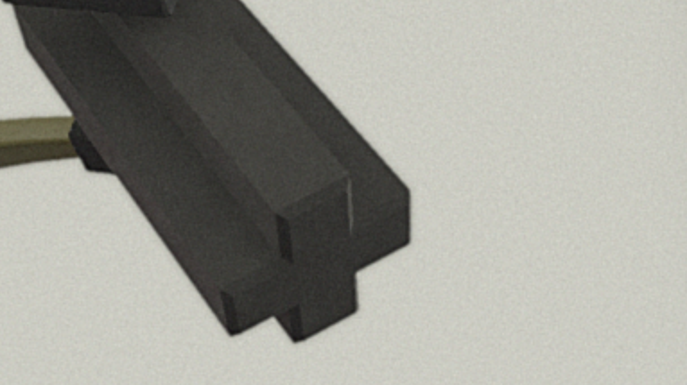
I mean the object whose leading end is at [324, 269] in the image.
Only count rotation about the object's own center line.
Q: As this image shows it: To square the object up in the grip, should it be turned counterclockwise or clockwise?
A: Counterclockwise
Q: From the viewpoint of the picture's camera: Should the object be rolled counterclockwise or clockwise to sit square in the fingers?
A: Counterclockwise
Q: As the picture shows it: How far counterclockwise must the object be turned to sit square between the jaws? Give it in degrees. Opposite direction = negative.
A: 6.4
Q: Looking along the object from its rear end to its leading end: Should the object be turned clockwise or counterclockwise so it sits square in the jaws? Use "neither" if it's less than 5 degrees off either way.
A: Clockwise
